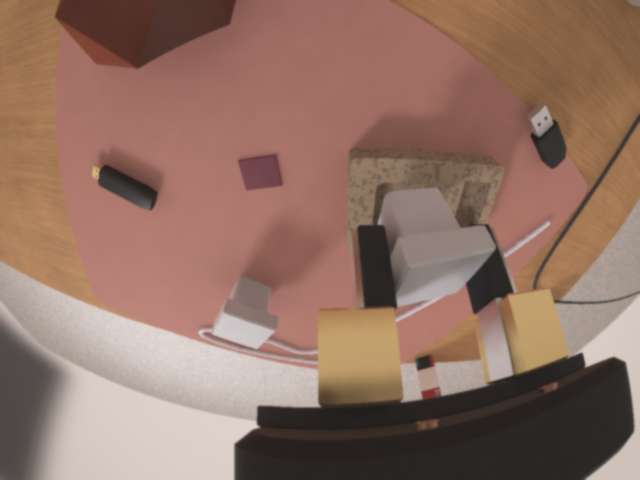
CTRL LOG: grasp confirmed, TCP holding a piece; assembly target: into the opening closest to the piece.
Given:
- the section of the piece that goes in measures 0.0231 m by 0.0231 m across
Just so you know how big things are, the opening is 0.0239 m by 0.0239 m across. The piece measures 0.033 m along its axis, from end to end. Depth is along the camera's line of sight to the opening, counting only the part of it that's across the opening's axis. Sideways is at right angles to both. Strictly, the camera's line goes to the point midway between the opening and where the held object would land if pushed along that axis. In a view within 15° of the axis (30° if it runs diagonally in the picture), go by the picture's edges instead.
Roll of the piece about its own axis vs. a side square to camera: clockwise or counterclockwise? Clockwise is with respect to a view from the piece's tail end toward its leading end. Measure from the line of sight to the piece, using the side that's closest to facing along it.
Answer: clockwise

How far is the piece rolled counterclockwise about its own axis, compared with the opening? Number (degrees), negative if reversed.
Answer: 0
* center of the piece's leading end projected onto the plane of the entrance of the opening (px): (400, 194)
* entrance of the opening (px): (400, 206)
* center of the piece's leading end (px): (407, 210)

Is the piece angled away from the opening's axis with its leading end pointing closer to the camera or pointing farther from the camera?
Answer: closer
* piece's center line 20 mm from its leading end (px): (425, 251)
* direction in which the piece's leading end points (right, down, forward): [-0.17, -0.79, 0.59]

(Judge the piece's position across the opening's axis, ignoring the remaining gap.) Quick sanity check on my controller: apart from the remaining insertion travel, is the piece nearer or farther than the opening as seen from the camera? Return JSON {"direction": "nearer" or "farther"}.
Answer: {"direction": "nearer"}

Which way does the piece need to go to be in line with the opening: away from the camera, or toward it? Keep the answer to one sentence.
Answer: It needs to go away from the camera.
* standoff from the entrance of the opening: 11.9 mm
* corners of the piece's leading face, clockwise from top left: (385, 191), (440, 187), (424, 224), (375, 231)
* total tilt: 17 degrees
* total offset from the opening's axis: 6.2 mm
